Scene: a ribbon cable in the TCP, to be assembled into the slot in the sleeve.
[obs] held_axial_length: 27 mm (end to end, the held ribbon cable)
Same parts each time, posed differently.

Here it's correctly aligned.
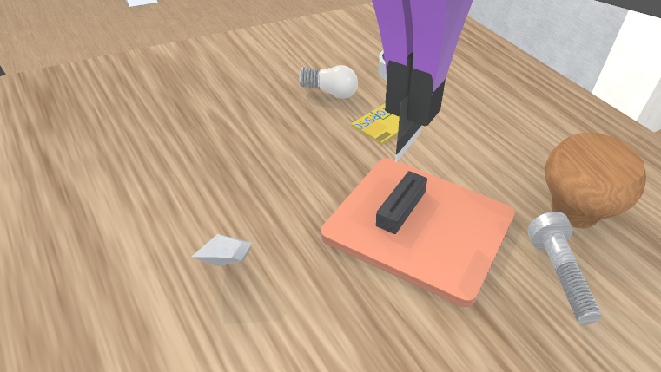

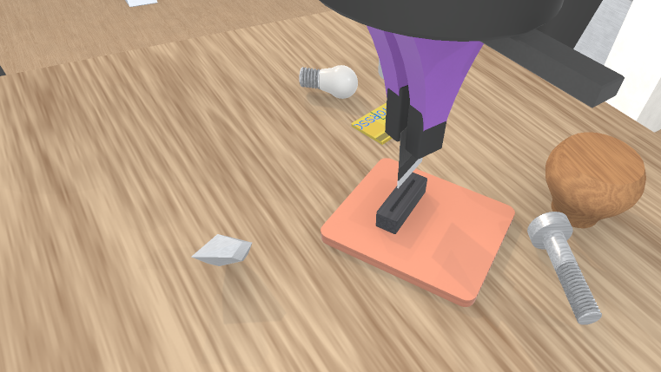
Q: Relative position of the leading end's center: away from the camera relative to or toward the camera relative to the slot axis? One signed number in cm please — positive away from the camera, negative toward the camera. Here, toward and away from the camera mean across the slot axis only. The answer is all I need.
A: 0.09
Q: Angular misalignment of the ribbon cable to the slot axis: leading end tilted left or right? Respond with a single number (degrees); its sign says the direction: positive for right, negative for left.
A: 2
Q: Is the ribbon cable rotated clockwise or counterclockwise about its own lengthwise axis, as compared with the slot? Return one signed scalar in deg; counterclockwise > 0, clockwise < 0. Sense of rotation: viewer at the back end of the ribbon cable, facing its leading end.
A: -2
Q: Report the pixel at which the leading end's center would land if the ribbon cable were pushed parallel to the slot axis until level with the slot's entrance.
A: (407, 193)
